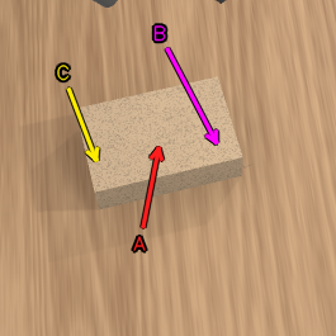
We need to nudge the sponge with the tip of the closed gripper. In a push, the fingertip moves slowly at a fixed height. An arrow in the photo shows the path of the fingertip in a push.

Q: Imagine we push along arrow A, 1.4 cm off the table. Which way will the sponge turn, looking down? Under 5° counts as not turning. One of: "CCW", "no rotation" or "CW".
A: no rotation
